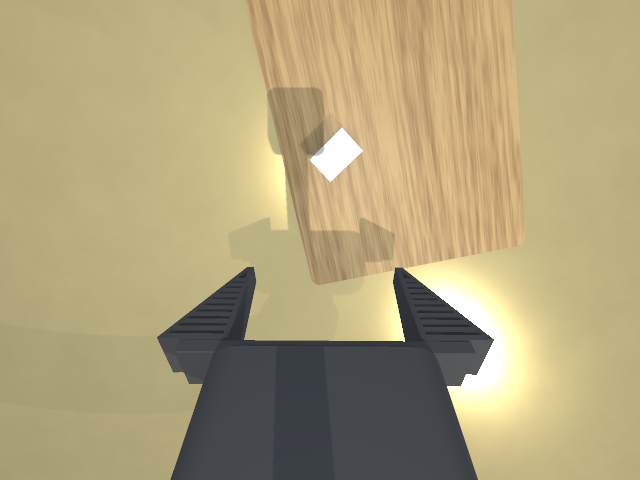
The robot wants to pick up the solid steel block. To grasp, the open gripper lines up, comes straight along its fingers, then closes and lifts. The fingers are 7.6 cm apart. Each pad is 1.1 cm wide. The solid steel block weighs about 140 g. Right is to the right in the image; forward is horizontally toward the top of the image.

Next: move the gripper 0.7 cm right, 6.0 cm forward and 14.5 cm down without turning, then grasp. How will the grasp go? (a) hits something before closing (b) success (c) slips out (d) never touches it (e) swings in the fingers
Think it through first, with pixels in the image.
Open fingertips: (292, 159) and (372, 159)
Their height above the table: 1.4 cm
Way in: clear.
The fingers overlap it by 0.2 cm from their tips.
They meet a corner or a slope.
That's too steep for friction to hold.
Answer: c

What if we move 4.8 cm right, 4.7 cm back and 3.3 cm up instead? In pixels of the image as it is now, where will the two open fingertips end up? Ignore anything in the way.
(344, 391) and (503, 392)

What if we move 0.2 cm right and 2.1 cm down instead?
(266, 262) and (390, 262)

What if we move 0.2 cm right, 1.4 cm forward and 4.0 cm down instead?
(269, 233) and (384, 233)

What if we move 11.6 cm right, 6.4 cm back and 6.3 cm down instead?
(423, 322) and (520, 323)

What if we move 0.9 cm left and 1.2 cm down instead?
(244, 266) and (374, 267)

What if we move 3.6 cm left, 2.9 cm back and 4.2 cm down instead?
(218, 291) and (326, 291)

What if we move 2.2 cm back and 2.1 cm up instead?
(248, 330) and (400, 331)

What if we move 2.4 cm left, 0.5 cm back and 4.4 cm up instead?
(176, 324) and (358, 325)
